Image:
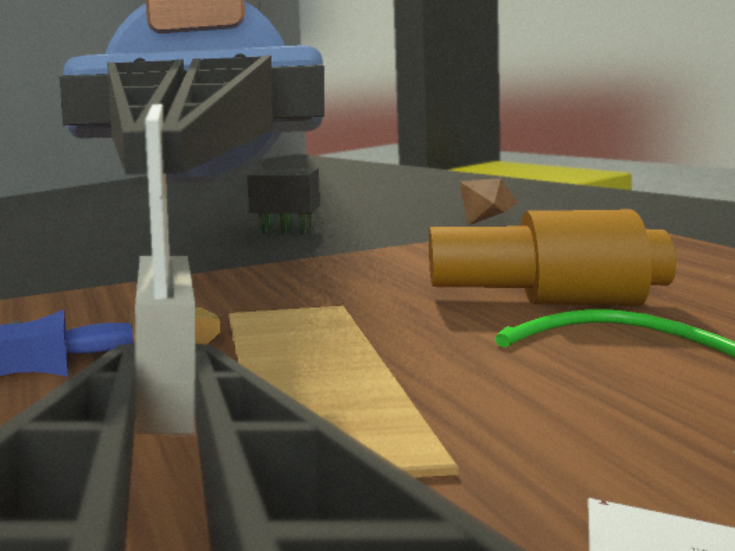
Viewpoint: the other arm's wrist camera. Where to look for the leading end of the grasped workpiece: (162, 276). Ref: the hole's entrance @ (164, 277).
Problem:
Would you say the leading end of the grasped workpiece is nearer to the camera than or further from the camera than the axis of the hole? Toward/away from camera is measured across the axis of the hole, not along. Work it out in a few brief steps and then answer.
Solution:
Leading end at (162, 276), hole at (164, 277)
Gap along the axis ≈ 0.8 mm
Pushed straight in, it lands at (162, 280)
Its miss has a component of 3.0 px nearer to the camera
Scale that way ≈ 1.51 px/mm
Offset = 3.0 / 1.51 = 2.0 mm
Answer: nearer

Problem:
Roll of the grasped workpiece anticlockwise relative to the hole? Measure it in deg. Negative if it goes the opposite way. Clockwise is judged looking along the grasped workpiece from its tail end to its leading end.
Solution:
-2

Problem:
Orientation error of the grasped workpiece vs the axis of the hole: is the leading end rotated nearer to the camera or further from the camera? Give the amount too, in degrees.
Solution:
further, 3°

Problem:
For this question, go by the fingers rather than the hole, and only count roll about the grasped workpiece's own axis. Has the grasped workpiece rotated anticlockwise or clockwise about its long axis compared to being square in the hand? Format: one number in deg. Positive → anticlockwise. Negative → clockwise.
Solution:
+4

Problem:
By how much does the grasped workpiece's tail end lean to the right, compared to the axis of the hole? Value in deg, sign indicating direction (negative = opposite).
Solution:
-3

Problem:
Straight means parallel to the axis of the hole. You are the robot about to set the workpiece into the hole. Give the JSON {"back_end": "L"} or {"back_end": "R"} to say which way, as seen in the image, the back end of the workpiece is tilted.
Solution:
{"back_end": "L"}
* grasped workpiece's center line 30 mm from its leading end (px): (155, 121)
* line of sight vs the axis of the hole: 73°
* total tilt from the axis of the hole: 4°
